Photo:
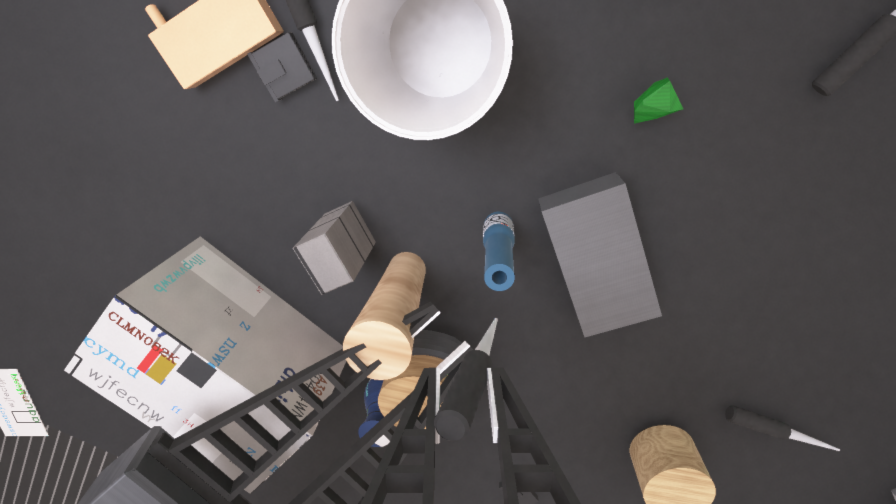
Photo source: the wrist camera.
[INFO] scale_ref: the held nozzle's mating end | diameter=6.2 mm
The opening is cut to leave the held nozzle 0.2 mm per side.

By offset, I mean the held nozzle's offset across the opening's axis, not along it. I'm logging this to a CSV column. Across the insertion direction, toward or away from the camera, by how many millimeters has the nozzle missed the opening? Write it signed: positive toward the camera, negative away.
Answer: -8
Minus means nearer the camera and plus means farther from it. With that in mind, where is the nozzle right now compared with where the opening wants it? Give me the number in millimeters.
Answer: +8 mm
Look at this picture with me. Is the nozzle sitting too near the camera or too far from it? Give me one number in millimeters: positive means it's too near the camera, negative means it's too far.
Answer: -8 mm
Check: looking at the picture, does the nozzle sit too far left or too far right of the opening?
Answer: Too far left
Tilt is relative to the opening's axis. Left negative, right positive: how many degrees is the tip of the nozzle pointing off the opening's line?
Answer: 10°
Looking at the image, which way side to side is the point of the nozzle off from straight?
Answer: Right
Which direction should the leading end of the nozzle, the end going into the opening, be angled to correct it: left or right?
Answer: left
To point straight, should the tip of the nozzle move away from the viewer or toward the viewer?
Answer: toward
